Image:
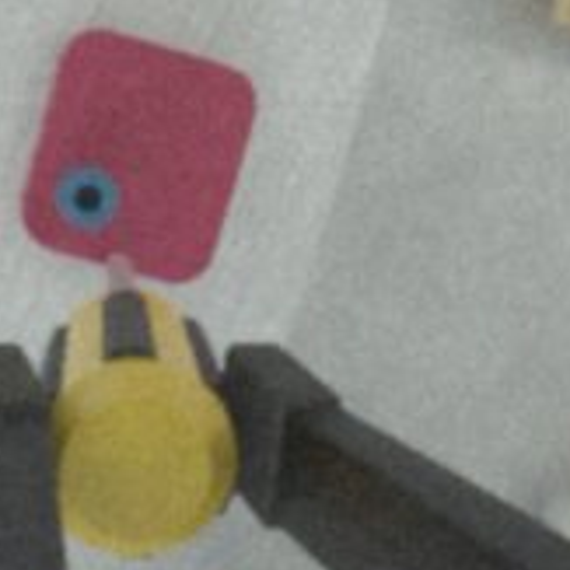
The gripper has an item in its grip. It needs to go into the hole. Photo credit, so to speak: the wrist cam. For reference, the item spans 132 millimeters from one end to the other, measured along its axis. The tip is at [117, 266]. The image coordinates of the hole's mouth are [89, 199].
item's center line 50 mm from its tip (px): [122, 313]
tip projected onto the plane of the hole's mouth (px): [115, 263]
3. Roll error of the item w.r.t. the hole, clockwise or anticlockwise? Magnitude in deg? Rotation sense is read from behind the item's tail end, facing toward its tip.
Can't tell exactly from this view: somewhere between 8 degrees clockwise and 22 degrees anticlockwise. A closer look or another angle would help.
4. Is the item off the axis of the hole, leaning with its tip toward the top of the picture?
no
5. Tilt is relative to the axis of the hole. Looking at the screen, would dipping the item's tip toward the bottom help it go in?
No
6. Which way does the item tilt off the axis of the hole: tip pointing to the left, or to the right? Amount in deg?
right, 7 degrees
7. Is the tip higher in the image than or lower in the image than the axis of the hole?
lower
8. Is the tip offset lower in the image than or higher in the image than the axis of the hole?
lower
